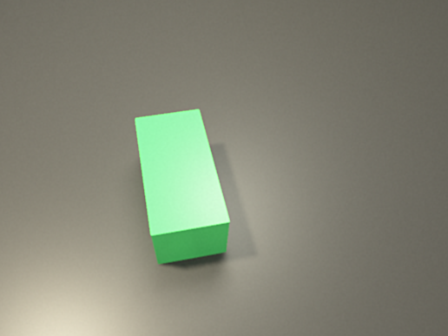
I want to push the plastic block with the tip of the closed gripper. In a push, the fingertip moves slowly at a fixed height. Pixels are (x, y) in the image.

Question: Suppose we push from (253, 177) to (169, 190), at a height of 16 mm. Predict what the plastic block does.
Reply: It slides along with almost no turn.

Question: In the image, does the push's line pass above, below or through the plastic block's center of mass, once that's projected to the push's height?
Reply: Through it
